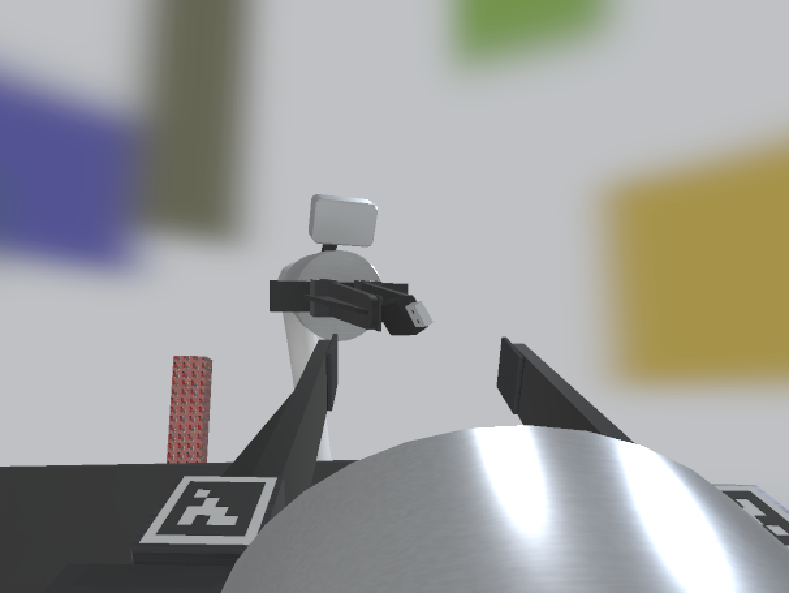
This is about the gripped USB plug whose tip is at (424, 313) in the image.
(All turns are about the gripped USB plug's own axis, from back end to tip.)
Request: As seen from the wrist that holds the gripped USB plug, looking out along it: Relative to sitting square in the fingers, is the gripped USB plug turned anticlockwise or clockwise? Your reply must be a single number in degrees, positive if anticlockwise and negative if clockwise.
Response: -30
